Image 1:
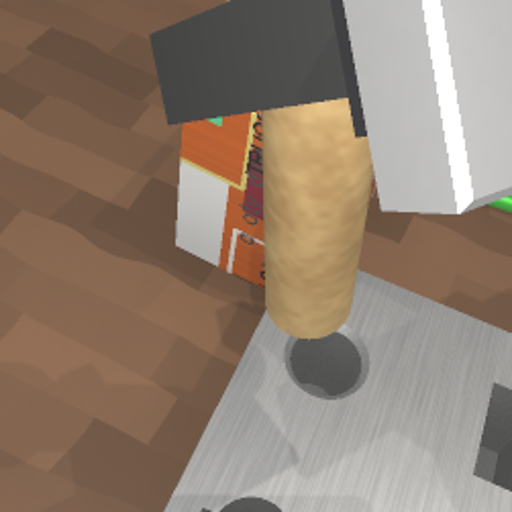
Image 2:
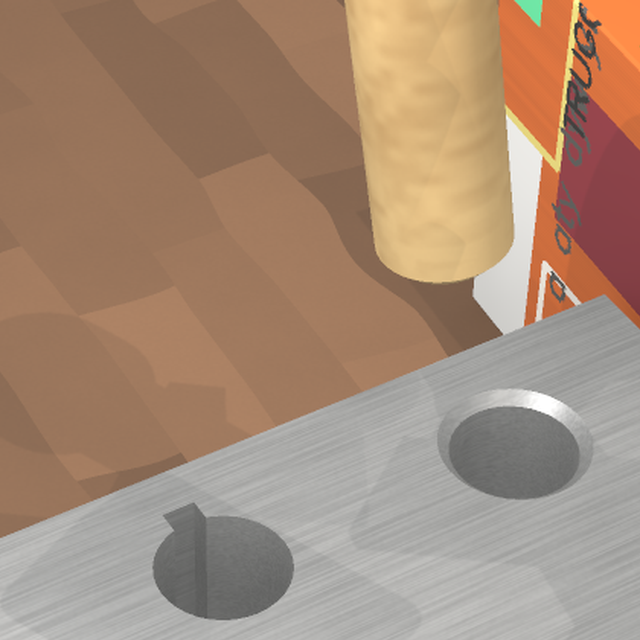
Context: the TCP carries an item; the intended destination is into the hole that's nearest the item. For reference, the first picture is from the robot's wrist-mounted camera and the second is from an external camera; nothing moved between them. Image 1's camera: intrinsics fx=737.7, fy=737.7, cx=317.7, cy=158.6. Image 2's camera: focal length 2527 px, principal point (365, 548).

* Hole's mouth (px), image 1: (327, 357)
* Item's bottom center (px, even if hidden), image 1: (308, 303)
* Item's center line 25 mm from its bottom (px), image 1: (312, 247)
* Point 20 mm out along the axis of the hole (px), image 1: (340, 322)
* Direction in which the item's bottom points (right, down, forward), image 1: [-0.05, 0.64, 0.77]
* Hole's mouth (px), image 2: (515, 443)
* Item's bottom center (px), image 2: (445, 247)
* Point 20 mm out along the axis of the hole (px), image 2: (525, 351)
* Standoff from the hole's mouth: 39.0 mm
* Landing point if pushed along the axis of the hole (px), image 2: (431, 432)
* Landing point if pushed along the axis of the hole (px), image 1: (285, 376)
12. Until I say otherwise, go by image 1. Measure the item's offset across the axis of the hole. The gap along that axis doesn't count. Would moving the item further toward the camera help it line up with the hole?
No
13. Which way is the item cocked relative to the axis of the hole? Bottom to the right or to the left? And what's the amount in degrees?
6 deg right
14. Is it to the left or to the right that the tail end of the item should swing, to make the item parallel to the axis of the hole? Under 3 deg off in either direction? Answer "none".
Right
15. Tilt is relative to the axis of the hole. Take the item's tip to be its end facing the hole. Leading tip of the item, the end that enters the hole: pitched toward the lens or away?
Away
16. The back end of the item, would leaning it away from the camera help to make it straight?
Yes
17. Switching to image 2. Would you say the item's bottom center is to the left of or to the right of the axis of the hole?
Left
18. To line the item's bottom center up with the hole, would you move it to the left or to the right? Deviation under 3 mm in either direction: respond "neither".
Right
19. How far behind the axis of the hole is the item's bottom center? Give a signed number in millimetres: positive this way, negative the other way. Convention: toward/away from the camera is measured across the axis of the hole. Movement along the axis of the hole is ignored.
+0.6
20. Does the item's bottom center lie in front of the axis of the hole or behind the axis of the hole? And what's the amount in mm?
0.6 mm behind
